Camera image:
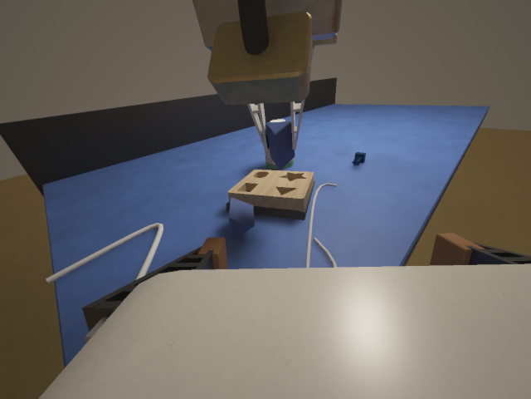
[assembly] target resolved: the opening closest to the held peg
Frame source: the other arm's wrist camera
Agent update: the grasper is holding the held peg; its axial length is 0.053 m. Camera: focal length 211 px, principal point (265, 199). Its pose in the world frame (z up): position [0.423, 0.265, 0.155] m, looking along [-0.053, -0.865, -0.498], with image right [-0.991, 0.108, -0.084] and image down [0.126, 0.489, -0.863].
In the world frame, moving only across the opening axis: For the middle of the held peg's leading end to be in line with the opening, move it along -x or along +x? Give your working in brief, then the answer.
Move right ≈ 3.4 mm, along [-0.98, 0.17, -0.02]
Move farther from the camera ≈ 12.0 mm, along [-0.17, -0.98, -0.09]
x: 3.4 × -0.98 + 12.0 × -0.17 = -5.4 mm
Final answer: -x
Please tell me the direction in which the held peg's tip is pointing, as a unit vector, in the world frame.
[-0.12, -0.26, -0.96]
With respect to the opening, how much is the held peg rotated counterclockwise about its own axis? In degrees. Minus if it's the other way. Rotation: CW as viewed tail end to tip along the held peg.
6
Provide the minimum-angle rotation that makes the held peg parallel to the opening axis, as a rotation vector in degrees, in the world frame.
[20, -9, 0]
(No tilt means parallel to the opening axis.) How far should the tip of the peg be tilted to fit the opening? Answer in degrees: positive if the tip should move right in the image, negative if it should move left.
-5°
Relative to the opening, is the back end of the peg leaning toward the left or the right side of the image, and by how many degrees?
Toward the left side, 5 degrees
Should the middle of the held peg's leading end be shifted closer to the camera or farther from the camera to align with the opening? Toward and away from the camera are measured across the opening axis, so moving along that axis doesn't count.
Farther
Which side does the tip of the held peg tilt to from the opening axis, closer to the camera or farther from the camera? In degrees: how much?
21° farther
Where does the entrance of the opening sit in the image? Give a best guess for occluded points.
(284, 189)
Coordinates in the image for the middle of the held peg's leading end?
(281, 162)
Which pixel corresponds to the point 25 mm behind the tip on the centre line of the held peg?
(279, 146)
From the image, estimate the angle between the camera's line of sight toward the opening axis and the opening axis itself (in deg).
67
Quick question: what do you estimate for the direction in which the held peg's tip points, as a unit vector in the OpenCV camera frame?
[0.17, 0.68, 0.71]
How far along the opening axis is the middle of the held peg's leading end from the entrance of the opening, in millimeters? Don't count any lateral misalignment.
45.9 mm
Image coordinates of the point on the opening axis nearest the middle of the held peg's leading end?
(284, 159)
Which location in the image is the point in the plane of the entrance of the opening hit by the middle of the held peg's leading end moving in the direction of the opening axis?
(282, 193)
